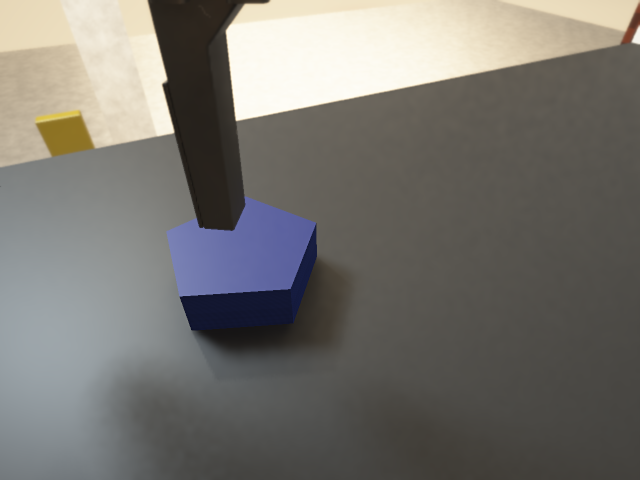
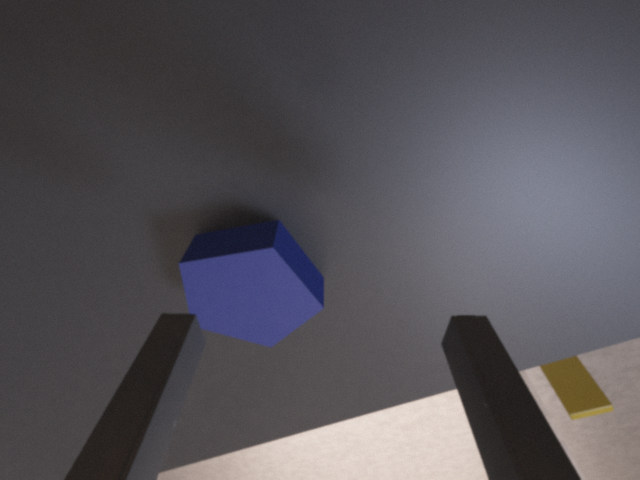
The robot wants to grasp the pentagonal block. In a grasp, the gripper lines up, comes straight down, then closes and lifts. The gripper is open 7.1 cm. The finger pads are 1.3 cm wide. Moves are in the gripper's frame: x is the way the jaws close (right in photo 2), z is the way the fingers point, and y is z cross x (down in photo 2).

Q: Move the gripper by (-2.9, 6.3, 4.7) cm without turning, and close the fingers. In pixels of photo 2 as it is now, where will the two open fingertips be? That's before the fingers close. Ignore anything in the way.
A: (202, 332) and (335, 333)

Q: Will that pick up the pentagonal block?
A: No
